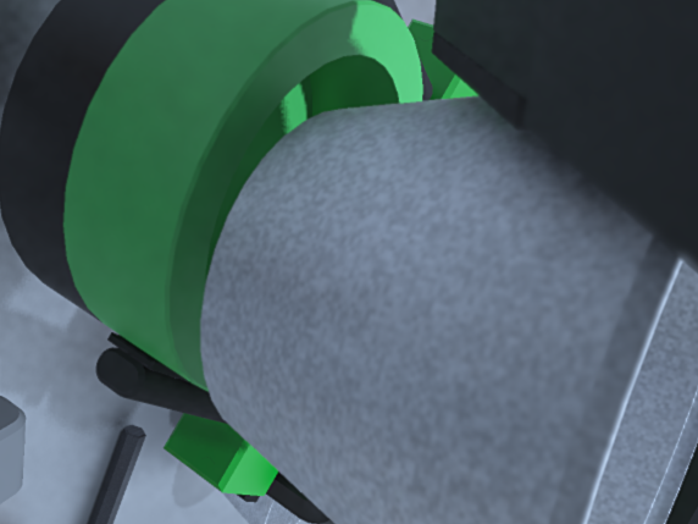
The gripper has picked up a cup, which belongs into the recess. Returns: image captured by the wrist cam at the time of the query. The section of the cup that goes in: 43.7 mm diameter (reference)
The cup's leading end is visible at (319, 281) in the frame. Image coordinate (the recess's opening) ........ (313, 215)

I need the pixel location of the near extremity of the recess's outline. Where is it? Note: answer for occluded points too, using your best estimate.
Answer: (236, 168)
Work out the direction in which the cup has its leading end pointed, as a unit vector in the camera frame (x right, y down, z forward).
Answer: [-0.78, -0.29, 0.56]
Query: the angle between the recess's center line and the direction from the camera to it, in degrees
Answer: 63
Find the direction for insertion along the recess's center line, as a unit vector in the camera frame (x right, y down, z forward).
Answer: [-0.78, -0.44, 0.44]
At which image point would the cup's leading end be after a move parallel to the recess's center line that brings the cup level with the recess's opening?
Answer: (262, 251)
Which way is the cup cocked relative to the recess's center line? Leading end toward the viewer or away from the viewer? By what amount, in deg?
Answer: 7 degrees away
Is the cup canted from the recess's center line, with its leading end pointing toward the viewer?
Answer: no
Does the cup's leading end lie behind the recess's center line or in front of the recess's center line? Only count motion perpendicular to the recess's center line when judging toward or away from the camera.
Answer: in front
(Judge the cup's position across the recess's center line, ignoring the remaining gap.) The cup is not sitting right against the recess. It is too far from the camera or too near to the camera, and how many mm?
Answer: Too near to the camera, by 8.7 mm.
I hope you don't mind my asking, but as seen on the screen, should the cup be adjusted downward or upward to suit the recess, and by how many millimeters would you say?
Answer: Upward, 7.7 mm
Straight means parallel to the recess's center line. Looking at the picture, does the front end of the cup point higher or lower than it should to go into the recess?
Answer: lower
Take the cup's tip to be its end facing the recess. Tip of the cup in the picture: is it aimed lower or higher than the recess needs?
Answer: lower
